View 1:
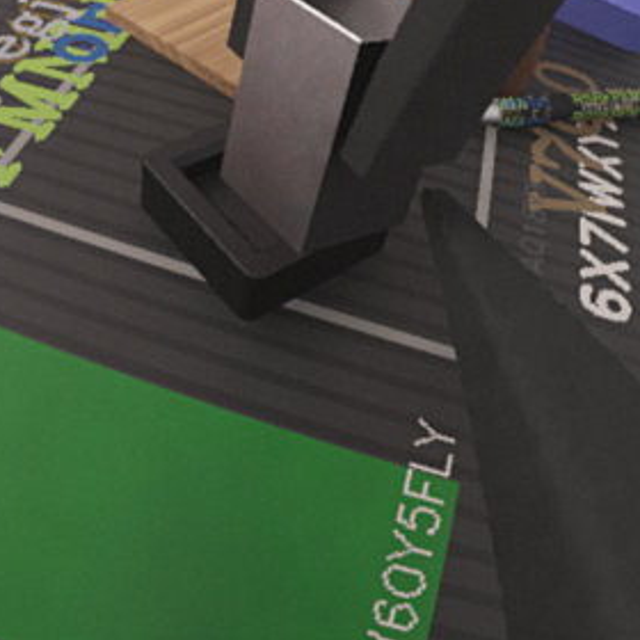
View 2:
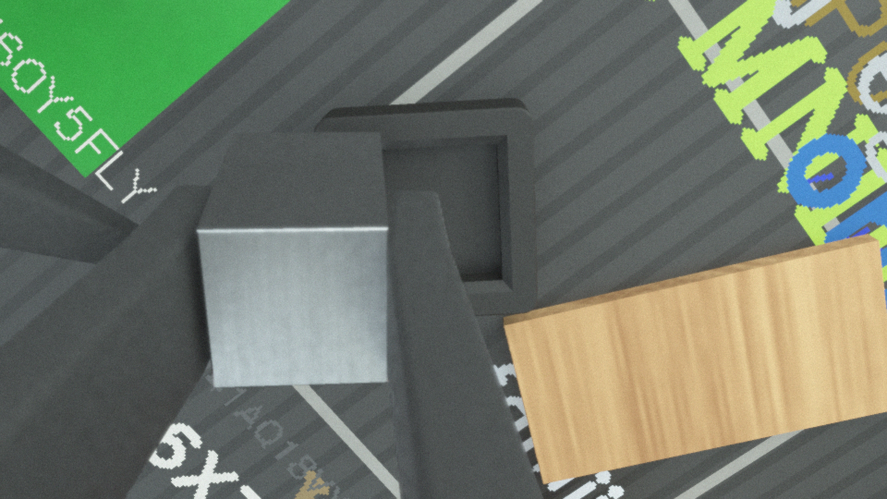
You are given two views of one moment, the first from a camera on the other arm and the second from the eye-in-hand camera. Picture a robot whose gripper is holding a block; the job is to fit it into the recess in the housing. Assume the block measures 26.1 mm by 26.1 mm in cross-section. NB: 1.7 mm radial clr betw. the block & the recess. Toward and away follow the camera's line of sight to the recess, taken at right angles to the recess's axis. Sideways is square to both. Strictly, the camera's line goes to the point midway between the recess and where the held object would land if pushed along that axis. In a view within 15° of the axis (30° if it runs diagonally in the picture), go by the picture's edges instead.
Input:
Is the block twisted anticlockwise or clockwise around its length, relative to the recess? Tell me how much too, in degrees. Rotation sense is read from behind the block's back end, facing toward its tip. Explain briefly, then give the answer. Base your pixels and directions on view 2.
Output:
Across its tip, its midline runs from (239, 199) to (380, 197)
Matched to the recess, that would run from (239, 204) to (380, 192)
So it's rolled about 5° clockwise
Answer: Clockwise, 5 degrees
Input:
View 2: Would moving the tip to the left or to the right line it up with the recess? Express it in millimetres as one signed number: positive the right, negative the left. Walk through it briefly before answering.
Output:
Tip at (310, 198), recess at (428, 219)
Gap along the axis ≈ 15.6 mm
Pushed straight in, it lands at (322, 180)
Its miss has a component of 113.6 px to the left
Scale that way ≈ 4.89 px/mm
Offset = 113.6 / 4.89 = 23.2 mm
Answer: 23.2
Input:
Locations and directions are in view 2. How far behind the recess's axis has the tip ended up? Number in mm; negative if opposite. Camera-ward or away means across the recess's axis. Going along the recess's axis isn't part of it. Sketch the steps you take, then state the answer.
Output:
View 2: tip at (310, 198), recess at (428, 219)
View 1: tip at (311, 201), recess at (271, 177)
Let g be the gap along the axis, d the offset away from view 2's camera, and s the offset to the right in view 2
s ≈ -23.2 mm
In view 2 it looks -1.6 mm out along the axis: 0.27 g + 0.93 d + 0.24 s = -1.6
In view 1 it looks -2.9 mm out along the axis: 0.74 g + 0.26 d + 0.62 s = -2.9
Solving: g = 15.6 mm, d = -0.3 mm
Answer: -0.3
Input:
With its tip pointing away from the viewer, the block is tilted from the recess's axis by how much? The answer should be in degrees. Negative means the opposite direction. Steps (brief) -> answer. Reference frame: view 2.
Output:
If it were straight, the block would be seen about 17° from end-on
It's seen about 23° from end-on
Its back end leans 23 - 17 = 6° away from the viewer, so its tip points toward the viewer
Answer: -6
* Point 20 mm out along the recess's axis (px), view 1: (284, 108)
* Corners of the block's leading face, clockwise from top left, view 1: (219, 176), (321, 155), (402, 225), (299, 256)
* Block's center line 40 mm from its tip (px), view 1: (364, 9)
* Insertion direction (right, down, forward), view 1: [-0.08, 0.70, 0.71]
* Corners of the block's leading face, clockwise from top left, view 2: (233, 132), (380, 131), (380, 259), (244, 261)
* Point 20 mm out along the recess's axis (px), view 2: (425, 248)
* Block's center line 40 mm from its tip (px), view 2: (298, 307)
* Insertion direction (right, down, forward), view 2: [0.01, -0.30, 0.95]
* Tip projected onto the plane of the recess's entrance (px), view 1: (298, 254)
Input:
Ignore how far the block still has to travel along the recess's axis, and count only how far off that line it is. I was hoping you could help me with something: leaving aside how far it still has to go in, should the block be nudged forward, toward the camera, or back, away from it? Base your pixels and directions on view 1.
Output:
back
